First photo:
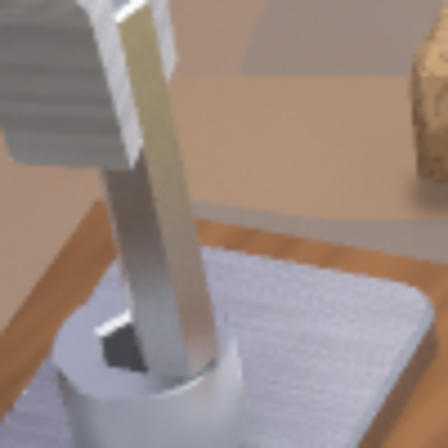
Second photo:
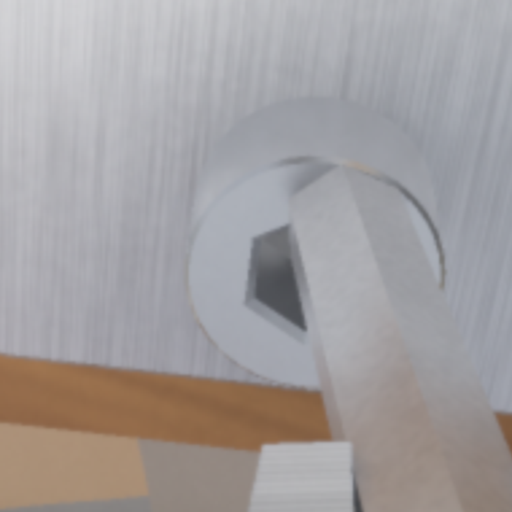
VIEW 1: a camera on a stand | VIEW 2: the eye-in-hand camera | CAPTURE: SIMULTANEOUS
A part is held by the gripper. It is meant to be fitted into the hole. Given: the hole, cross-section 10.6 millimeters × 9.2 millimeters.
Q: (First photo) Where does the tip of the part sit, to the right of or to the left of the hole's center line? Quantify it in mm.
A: 4 mm right

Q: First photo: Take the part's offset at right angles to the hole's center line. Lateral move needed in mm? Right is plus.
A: -4 mm

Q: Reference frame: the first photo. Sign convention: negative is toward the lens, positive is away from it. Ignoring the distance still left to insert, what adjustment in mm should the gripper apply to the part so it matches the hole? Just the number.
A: 4

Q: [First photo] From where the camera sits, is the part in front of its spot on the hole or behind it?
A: in front

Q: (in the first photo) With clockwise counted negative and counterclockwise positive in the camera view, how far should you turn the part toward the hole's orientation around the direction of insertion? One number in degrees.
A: -11°

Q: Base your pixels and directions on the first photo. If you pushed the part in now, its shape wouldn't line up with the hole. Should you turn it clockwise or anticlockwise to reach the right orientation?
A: Turn it clockwise.

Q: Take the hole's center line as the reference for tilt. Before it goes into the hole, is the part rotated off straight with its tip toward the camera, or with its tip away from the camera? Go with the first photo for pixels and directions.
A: It's rotated with its tip away from the camera.

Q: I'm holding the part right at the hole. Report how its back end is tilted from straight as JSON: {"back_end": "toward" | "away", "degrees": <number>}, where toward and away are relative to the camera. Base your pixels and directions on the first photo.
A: {"back_end": "toward", "degrees": 7}

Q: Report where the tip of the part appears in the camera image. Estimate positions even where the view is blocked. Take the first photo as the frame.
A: (180, 352)

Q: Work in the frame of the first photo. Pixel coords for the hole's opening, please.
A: (141, 340)

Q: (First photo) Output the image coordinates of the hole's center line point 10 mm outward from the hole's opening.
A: (125, 272)

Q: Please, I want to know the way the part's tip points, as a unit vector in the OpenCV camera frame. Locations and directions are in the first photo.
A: [-0.01, 0.58, 0.82]

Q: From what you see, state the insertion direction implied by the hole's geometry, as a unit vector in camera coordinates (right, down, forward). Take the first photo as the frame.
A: [0.02, 0.66, 0.75]

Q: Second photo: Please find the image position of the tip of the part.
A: (343, 221)

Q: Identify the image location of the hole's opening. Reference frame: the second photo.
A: (314, 279)

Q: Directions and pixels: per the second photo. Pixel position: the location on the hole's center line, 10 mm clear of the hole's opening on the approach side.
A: (314, 343)

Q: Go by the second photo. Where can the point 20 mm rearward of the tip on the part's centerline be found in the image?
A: (380, 338)

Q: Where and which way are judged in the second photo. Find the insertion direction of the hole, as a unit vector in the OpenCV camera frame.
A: [0.02, -0.55, 0.84]

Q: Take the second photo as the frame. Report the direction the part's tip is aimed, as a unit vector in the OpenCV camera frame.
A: [-0.08, -0.50, 0.86]

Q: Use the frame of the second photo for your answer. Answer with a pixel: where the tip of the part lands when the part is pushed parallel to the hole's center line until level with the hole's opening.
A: (343, 217)

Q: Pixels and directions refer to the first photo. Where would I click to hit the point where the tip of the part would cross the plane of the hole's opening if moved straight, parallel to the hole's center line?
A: (181, 356)

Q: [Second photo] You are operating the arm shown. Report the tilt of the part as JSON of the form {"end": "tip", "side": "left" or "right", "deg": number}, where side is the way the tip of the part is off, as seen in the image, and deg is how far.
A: {"end": "tip", "side": "left", "deg": 6}

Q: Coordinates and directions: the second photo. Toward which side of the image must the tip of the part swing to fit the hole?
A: Right
